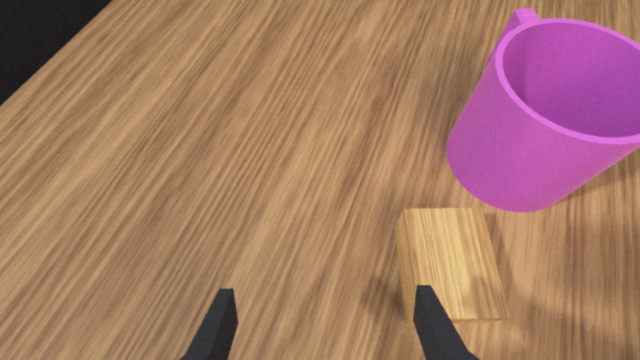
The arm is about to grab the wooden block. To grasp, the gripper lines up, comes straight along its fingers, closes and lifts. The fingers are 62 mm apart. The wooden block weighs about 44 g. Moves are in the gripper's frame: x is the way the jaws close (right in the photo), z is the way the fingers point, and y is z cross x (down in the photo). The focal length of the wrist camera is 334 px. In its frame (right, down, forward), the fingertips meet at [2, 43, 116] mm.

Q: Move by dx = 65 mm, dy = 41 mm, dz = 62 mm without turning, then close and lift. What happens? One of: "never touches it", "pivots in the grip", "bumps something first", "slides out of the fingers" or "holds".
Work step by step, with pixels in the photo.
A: Open fingertips: [385, 280] and [496, 278]
Their height above the table: 10 mm
Way in: clear.
The fingers overlap it by 29 mm from their tips.
Width at the pads: 43 mm
Once gripped, the pads press on it head-on.
Weight: about 44 g
Center of mass: [444, 265]
The pads can hold that.
Answer: holds
